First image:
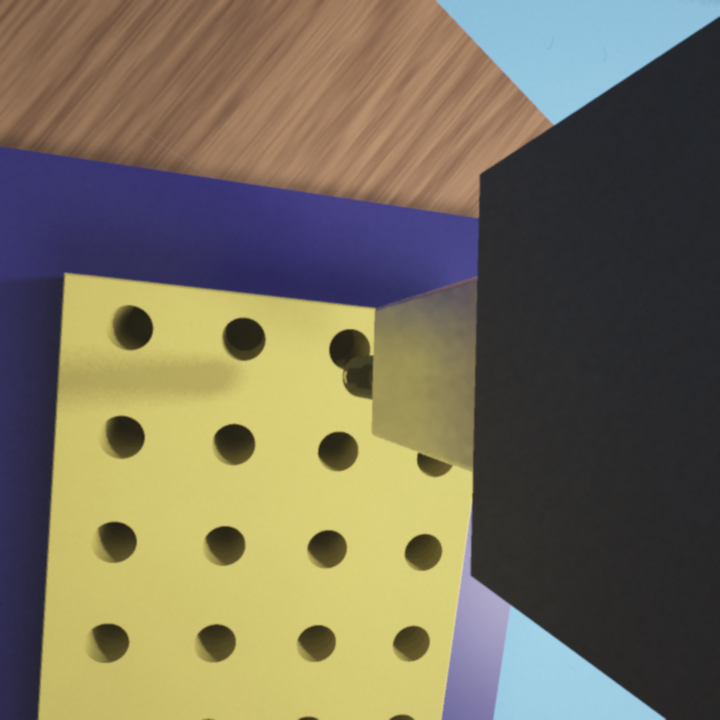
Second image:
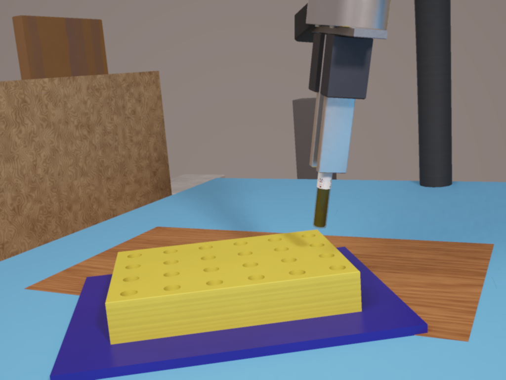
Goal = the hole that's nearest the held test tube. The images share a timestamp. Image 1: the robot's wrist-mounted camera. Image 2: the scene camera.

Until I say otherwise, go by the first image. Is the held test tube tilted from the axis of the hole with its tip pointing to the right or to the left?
left
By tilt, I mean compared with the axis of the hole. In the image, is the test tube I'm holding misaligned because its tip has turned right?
No
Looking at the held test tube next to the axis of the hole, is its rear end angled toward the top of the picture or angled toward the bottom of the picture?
up
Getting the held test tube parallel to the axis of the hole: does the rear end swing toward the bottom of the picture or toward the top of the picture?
down
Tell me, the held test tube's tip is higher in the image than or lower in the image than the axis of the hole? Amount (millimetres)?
4.5 mm lower
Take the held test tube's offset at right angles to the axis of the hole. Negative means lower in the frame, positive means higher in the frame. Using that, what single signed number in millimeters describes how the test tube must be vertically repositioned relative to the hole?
+4.5 mm
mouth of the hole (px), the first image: (349, 349)
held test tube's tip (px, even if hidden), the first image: (361, 376)
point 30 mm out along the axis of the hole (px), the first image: (369, 361)
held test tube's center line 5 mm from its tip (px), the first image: (367, 377)
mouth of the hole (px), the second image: (326, 255)
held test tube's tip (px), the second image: (319, 226)
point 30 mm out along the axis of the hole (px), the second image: (324, 220)
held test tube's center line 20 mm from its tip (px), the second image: (322, 202)
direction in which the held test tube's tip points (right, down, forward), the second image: [-0.07, 0.96, 0.28]
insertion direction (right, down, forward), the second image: [0.08, 0.98, 0.20]
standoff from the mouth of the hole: 25.1 mm
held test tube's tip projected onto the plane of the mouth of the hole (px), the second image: (321, 256)
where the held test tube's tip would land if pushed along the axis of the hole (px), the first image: (346, 364)
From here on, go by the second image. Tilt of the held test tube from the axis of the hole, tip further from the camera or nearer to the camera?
further
